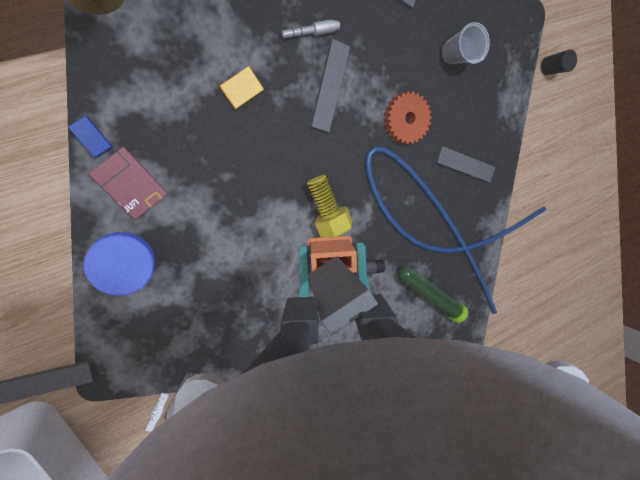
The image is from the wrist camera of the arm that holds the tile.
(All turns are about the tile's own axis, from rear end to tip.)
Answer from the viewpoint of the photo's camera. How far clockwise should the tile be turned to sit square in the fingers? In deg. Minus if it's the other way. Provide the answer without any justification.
31

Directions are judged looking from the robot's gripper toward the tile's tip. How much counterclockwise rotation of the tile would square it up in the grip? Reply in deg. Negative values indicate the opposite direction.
-31
